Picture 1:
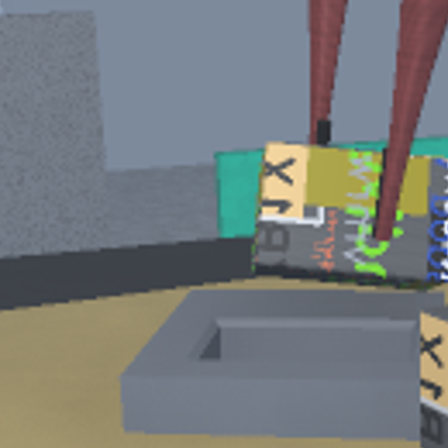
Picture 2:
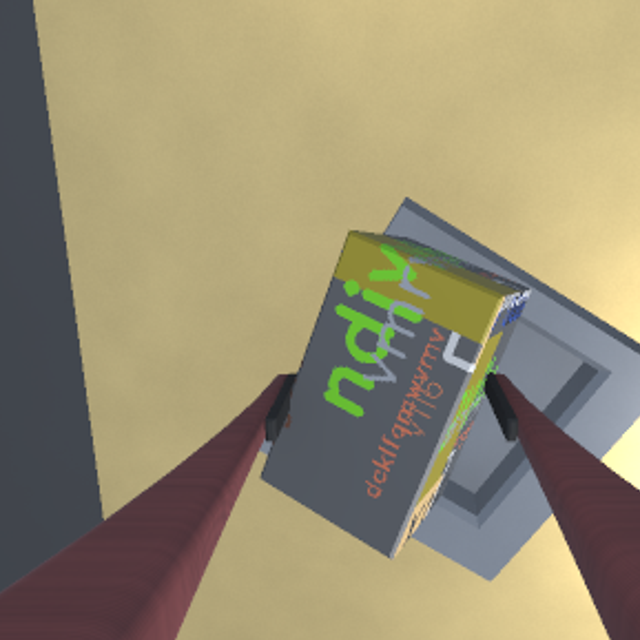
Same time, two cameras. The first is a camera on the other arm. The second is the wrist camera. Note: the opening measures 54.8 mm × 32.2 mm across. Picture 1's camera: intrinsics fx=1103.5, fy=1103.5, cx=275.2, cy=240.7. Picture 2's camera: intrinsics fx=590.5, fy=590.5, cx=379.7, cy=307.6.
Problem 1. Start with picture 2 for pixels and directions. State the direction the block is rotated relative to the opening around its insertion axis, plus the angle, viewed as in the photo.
counterclockwise, 13°
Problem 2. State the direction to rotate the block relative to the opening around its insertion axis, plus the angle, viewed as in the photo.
clockwise, 13°
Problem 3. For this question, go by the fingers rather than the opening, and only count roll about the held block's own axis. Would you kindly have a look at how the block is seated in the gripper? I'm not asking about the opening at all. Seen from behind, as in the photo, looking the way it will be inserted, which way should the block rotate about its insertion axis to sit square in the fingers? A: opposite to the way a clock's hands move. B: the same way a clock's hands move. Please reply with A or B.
A
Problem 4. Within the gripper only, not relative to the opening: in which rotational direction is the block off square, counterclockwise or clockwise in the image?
Clockwise
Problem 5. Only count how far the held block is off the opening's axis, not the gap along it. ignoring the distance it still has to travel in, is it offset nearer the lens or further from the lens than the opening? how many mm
nearer the lens, 21.2 mm
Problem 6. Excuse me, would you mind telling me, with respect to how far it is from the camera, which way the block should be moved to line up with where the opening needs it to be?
Farther from the camera
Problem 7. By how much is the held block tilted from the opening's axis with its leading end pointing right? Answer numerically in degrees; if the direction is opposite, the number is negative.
15
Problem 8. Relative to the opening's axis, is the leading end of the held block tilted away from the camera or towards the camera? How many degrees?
16 degrees away
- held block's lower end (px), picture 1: (346, 279)
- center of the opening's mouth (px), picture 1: (307, 338)
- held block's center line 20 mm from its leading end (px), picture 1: (351, 210)
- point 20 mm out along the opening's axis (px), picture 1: (304, 266)
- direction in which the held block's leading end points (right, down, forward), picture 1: [-0.08, 0.99, -0.13]
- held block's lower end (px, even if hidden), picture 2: (425, 366)
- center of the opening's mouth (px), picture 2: (484, 421)
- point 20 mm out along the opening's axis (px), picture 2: (490, 465)
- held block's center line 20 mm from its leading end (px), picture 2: (397, 382)
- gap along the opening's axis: 10.3 mm
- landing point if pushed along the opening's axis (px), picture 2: (426, 349)
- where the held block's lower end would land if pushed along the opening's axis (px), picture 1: (347, 313)
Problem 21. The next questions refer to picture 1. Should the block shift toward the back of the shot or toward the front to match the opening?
Toward the front
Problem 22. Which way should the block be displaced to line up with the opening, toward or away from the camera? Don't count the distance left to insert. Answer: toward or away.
toward
